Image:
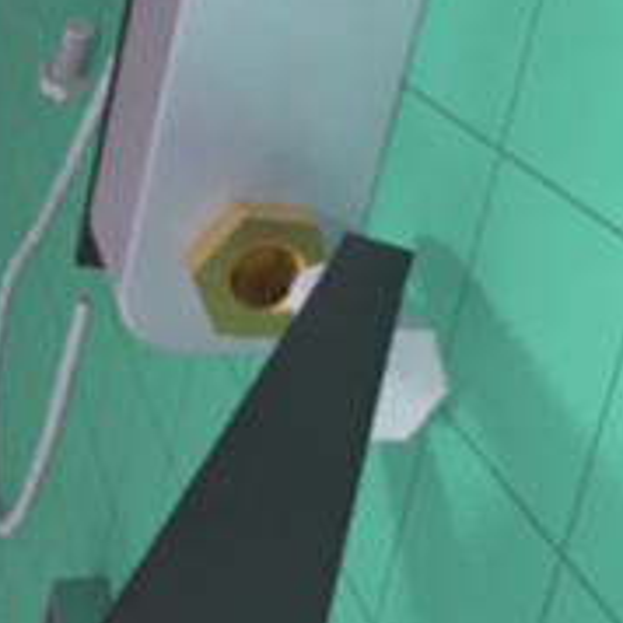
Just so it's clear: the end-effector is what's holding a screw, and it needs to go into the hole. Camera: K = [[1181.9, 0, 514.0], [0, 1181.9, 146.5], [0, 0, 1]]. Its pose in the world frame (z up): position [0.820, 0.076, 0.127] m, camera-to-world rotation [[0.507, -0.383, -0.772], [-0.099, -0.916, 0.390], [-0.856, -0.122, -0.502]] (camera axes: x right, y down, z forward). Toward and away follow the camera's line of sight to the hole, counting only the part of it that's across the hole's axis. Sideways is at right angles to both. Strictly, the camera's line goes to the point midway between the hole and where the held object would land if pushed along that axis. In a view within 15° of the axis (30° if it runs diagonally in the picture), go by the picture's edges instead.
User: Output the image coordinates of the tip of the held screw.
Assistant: (320, 293)
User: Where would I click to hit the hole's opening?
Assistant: (266, 279)
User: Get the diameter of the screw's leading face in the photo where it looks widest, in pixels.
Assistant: 65 px
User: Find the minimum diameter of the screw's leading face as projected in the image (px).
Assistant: 55 px
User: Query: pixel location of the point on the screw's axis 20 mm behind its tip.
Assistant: (362, 350)
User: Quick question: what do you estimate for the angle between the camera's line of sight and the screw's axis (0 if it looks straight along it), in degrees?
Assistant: 29 degrees
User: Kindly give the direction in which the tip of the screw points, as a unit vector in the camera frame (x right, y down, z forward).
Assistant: [-0.43, -0.28, 0.86]
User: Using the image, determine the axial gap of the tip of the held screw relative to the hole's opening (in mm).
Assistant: 10 mm
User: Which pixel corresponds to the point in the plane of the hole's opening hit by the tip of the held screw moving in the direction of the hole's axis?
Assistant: (301, 265)
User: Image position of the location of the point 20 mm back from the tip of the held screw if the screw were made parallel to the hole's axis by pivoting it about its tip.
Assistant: (364, 359)
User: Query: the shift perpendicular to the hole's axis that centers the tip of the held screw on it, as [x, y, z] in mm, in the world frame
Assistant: [-2.0, -2.1, 4.9]
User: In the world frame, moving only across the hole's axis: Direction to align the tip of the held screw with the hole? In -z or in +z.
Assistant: +z
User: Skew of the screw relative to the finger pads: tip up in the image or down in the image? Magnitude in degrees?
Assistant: down, 7 degrees
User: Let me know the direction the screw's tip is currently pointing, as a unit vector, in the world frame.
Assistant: [-0.77, 0.63, -0.03]
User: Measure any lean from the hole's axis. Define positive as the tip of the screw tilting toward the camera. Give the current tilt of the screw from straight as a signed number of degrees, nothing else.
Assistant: -4
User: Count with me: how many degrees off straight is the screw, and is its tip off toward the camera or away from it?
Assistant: 4 degrees, away from the camera.
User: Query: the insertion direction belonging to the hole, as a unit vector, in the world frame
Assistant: [-0.73, 0.68, 0.00]
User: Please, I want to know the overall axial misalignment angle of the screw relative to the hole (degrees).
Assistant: 4 degrees
